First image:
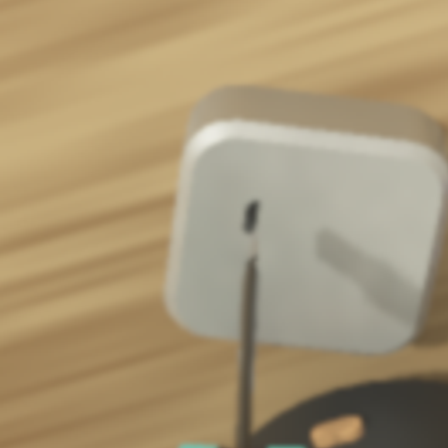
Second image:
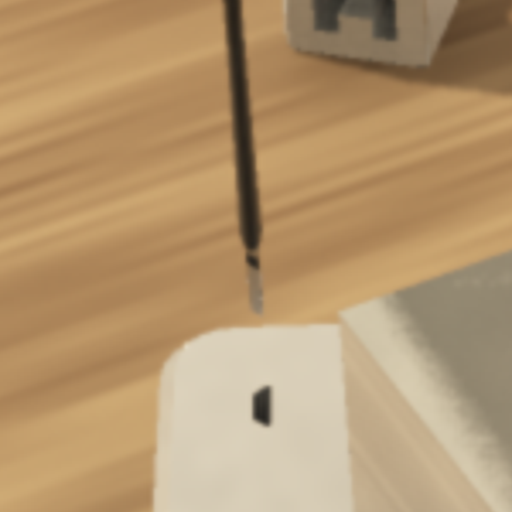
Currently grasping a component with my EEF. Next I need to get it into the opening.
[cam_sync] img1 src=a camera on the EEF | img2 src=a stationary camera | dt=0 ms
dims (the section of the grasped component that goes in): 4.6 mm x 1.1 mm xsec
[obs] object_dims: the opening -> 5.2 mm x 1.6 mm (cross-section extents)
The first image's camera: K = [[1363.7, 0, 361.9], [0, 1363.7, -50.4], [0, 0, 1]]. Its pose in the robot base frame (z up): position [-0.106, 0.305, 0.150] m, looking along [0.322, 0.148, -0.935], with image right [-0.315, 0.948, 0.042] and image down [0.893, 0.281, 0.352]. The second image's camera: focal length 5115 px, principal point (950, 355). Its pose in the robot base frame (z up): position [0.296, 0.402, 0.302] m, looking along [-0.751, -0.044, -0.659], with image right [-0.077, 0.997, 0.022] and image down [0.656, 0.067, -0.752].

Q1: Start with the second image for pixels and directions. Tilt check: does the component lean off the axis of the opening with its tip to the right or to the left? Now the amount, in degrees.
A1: 0°

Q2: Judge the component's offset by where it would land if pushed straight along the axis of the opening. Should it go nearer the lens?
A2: Yes
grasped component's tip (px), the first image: (252, 246)
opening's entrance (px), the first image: (251, 218)
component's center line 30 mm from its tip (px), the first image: (243, 432)
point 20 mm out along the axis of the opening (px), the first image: (244, 321)
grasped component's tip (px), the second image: (256, 299)
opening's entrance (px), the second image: (261, 406)
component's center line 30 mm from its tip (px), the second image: (233, 14)
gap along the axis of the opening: 10 mm
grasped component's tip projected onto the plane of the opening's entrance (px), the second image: (264, 386)
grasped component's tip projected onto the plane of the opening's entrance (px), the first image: (255, 199)

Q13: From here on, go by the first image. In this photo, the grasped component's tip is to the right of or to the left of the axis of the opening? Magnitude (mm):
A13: 0 mm

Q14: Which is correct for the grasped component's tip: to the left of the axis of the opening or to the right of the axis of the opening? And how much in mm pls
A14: 0 mm
